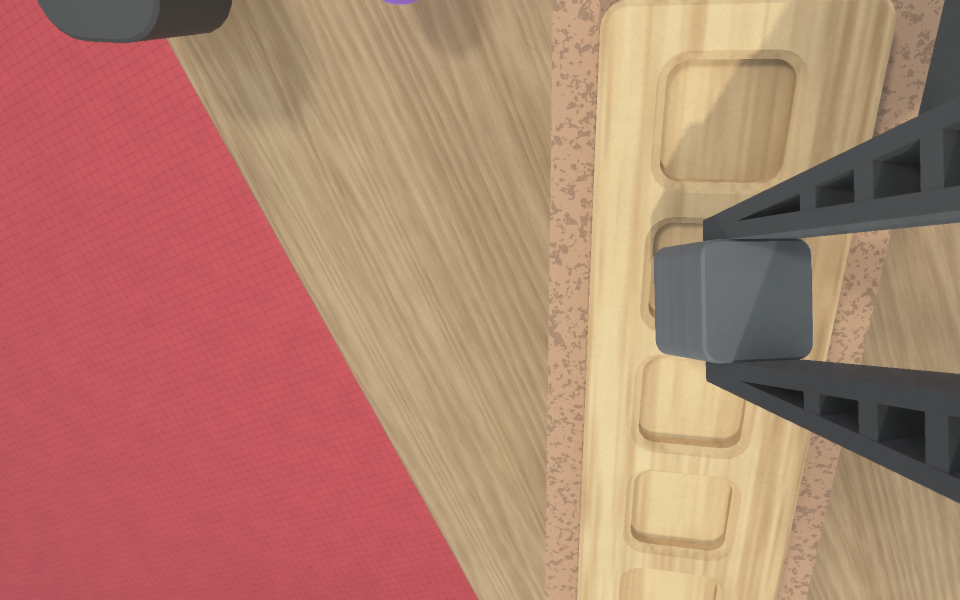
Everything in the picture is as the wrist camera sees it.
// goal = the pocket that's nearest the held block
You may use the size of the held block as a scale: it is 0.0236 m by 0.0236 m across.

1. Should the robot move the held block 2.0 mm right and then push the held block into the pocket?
Not yet. Tilt the held block's back end 28.8 degrees left and 17.9 degrees away from the camera, pivoting on its leading end. Then make that move, and guide it straight in.
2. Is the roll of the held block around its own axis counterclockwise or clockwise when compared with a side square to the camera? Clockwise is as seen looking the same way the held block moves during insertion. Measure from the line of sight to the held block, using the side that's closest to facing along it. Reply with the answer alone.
counterclockwise
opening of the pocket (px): [708, 279]
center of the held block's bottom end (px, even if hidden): [703, 299]
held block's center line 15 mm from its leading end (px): [741, 300]
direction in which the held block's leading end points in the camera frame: [-0.19, 0.00, 0.98]
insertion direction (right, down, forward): [0.20, -0.41, 0.89]
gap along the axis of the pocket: 11.0 mm
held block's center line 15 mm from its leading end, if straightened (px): [709, 330]
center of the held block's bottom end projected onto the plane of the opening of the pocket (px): [699, 280]
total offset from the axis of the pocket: 2.0 mm
